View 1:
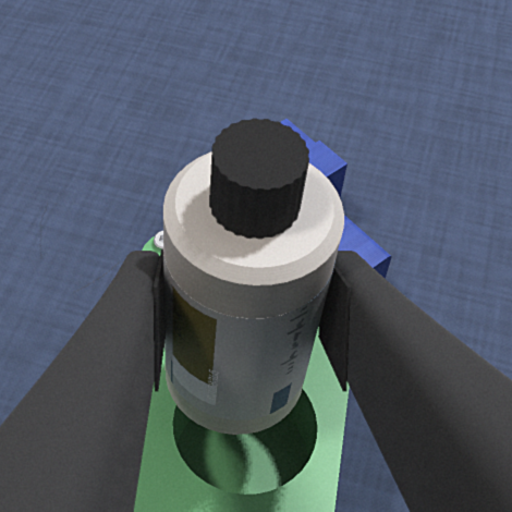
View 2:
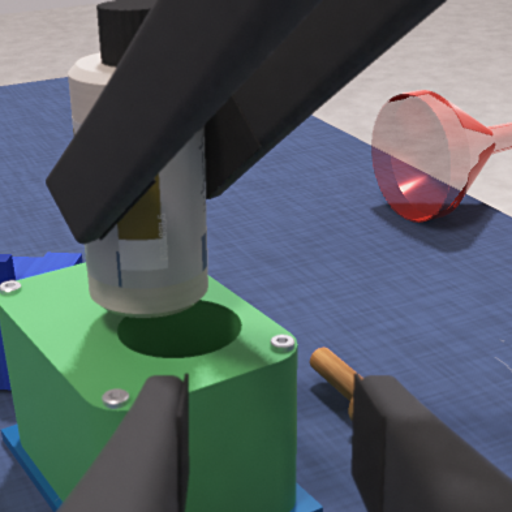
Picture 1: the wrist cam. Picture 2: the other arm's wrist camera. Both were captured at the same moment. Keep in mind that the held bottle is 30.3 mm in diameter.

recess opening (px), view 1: [245, 423]
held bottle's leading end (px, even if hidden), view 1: [234, 374]
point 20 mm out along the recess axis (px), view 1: [249, 380]
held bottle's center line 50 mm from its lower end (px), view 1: [251, 233]
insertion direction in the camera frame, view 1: [0.00, 0.60, 0.80]
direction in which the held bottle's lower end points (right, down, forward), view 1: [-0.03, 0.60, 0.80]
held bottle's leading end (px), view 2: [149, 295]
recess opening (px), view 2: [179, 327]
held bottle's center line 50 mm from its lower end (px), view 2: [136, 97]
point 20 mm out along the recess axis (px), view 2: [174, 254]
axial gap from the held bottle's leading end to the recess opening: 7.1 mm
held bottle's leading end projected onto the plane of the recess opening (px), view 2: [151, 319]
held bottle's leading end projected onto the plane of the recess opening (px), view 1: [233, 389]

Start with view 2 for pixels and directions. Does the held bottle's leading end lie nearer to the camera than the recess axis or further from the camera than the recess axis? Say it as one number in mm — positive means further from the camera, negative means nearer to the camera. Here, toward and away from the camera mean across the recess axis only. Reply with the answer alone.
5.1

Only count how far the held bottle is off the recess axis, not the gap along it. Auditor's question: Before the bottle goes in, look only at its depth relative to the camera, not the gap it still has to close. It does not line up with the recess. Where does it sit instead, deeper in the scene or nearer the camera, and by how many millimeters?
Deeper in the scene, 5.1 mm

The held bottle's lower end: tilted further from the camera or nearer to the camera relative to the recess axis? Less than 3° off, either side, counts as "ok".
ok

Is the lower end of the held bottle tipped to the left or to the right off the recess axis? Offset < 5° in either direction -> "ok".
ok

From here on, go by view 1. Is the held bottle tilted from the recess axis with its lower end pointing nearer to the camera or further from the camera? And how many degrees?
nearer, 1°
